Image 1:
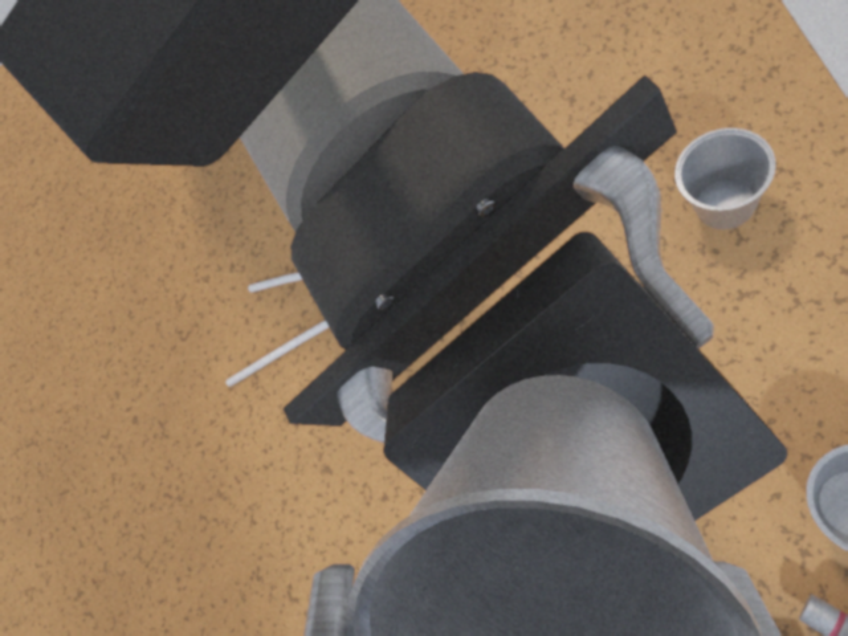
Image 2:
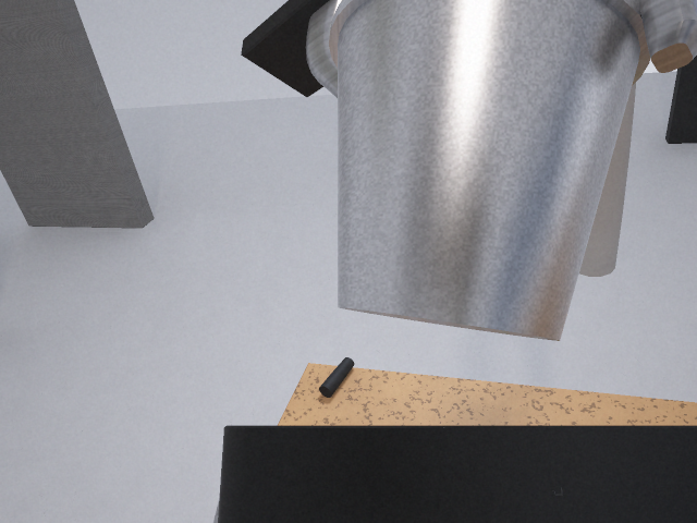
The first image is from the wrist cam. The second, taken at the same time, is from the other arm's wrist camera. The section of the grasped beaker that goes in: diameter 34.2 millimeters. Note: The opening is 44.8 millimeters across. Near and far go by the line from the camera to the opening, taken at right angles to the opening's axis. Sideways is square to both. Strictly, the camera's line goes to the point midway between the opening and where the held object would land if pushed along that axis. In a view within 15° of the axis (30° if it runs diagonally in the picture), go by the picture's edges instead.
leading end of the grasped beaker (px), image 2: [444, 323]
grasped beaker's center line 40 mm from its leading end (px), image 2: [475, 84]
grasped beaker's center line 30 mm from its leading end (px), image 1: [550, 579]
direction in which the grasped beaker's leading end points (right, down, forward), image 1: [0.24, -0.38, 0.89]
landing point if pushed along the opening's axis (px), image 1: [546, 412]
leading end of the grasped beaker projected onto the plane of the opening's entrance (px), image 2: [449, 425]
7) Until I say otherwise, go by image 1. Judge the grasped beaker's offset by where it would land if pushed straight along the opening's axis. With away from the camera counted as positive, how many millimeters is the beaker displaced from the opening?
-14 mm
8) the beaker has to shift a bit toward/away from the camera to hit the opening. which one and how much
away, 14 mm
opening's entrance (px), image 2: [440, 425]
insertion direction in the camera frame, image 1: [0.00, -0.42, 0.91]
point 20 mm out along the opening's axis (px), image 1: [611, 521]
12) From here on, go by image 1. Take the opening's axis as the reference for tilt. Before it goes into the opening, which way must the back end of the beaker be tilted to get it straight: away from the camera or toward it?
The back end must be tilted 7° away from the camera.
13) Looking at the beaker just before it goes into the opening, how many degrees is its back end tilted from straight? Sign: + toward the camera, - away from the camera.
+7°
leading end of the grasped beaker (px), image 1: [560, 458]
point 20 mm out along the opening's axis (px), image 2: [434, 313]
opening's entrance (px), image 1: [586, 455]
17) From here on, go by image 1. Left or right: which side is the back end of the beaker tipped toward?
Left
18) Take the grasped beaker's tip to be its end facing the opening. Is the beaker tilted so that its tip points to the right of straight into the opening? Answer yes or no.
yes
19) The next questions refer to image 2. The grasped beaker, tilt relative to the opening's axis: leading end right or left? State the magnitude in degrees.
left, 10 degrees
